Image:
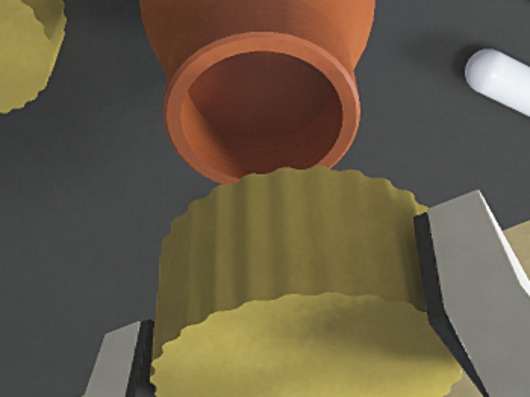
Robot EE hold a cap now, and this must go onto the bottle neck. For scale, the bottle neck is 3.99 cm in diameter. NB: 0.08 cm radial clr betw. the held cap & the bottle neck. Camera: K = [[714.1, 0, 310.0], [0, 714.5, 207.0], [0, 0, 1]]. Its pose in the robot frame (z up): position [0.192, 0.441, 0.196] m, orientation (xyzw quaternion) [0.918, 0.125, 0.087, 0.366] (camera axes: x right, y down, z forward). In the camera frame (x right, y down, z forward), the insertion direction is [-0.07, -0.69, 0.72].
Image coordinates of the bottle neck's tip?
[262, 121]
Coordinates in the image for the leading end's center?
[301, 261]
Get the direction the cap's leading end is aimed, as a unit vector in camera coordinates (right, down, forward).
[-0.07, -0.77, 0.64]
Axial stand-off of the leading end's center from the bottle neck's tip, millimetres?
37.3 mm
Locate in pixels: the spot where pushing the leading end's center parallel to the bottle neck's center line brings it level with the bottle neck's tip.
[290, 124]
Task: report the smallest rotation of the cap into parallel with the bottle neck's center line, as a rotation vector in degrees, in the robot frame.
[-6, -2, 0]
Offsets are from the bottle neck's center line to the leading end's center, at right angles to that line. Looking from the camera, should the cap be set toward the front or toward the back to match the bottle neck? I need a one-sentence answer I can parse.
It should be set toward the front.
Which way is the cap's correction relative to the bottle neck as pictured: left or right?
Left
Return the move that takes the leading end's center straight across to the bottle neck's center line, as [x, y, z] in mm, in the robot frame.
[-5.8, -0.5, 0.0]
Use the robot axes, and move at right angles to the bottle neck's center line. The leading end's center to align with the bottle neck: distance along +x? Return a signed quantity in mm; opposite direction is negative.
-5.8
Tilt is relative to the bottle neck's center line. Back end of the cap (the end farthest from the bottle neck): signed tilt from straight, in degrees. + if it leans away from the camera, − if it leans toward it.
6°
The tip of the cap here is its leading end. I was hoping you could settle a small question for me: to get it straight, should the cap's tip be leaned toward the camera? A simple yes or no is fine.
No
